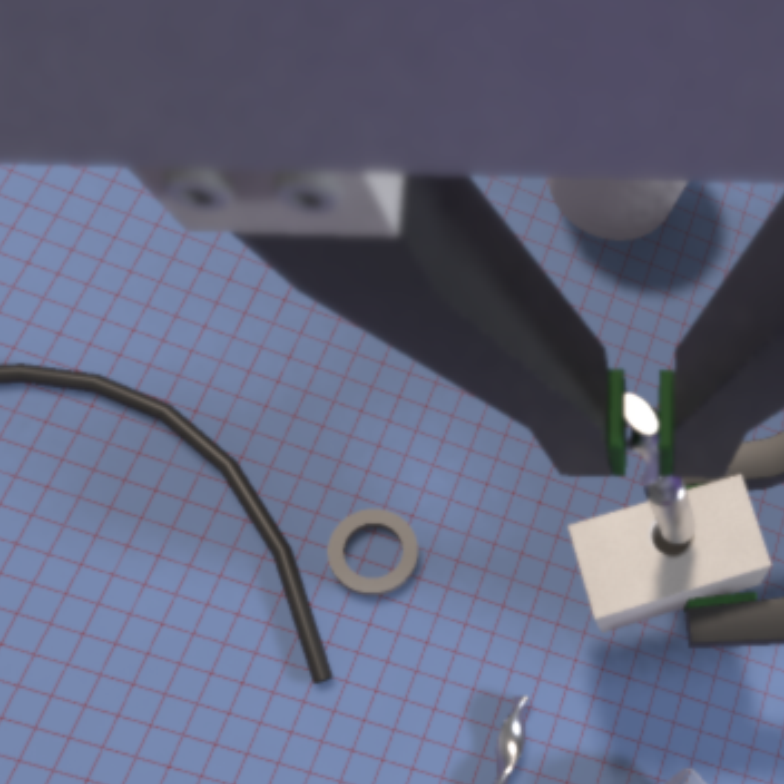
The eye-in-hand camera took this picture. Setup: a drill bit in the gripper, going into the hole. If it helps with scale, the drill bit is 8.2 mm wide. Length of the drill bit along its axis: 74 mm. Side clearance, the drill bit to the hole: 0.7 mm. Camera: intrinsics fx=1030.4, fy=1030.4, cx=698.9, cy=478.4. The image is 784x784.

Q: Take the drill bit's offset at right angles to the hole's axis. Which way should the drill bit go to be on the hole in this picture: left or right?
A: left

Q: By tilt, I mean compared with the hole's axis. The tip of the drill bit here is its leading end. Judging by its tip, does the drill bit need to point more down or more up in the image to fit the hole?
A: up

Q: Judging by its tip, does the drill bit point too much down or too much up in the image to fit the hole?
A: down

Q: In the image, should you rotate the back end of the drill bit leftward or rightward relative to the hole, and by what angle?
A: Rightward, 6°

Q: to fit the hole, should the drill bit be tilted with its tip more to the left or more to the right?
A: left

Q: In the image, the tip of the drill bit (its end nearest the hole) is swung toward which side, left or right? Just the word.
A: right
